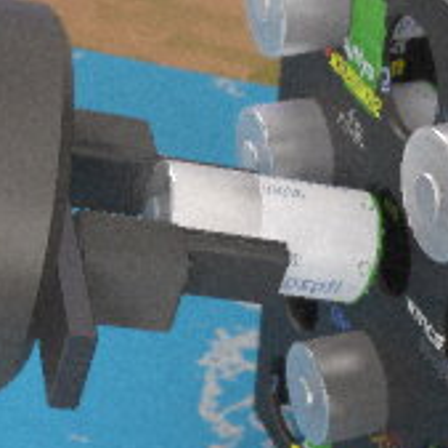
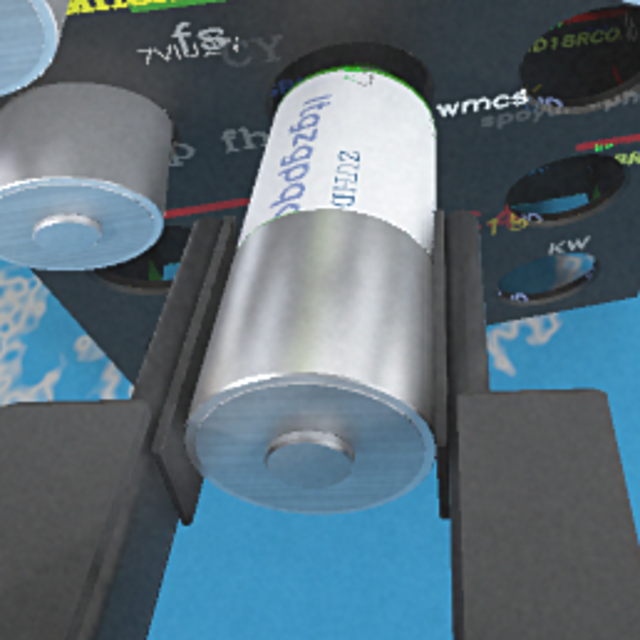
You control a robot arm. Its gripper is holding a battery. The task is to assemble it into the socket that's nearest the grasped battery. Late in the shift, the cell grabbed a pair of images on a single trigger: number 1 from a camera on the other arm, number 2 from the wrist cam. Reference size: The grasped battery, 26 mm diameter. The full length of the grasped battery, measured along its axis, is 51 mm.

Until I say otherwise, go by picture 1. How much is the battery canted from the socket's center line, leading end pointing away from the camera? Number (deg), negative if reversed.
1
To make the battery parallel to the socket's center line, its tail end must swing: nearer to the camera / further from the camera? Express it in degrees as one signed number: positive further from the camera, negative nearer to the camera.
1
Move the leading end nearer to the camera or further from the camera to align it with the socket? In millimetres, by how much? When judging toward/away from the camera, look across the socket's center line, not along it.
0.1 mm nearer
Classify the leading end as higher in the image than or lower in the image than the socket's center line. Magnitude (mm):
0.2 mm lower
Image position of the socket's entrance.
(382, 242)
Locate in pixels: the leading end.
(358, 247)
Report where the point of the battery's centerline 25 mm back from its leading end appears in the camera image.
(258, 232)
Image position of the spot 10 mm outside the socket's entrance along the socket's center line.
(343, 249)
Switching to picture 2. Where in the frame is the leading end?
(355, 130)
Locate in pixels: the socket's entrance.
(351, 100)
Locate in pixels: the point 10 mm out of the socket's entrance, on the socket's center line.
(357, 150)
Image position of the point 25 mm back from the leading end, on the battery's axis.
(338, 255)
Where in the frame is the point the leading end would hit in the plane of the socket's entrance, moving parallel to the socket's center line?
(351, 101)
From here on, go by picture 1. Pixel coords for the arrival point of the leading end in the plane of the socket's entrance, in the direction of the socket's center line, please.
(382, 243)
